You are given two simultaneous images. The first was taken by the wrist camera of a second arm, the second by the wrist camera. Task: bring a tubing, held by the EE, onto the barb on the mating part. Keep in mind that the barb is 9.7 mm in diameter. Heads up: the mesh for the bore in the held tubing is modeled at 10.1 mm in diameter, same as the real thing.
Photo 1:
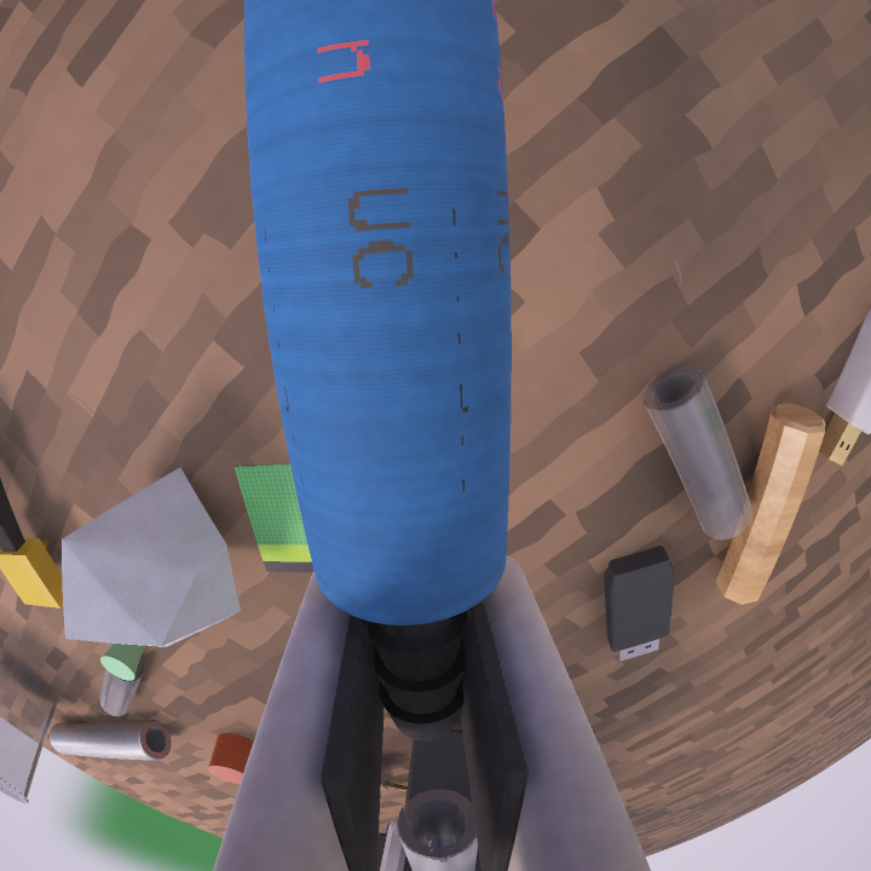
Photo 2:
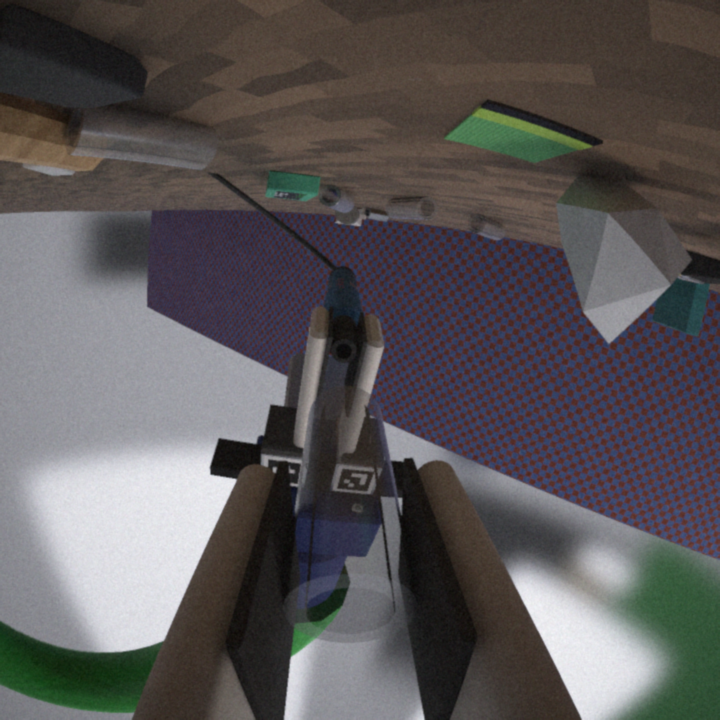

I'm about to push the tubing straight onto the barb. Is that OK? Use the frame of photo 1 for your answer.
Yes. It's lined up and straight, so slide it straight on.
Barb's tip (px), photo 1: (426, 714)
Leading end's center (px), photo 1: (438, 822)
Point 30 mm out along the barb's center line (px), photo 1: (436, 803)
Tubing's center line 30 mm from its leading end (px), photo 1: (443, 860)
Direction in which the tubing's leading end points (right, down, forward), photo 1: [-0.06, -0.91, -0.42]
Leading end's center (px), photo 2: (345, 418)
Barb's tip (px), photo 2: (343, 351)
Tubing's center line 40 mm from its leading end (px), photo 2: (349, 576)
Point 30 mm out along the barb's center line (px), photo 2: (344, 395)
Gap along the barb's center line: 40 mm
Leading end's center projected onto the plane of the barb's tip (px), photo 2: (343, 351)
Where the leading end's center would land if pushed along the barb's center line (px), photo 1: (425, 715)
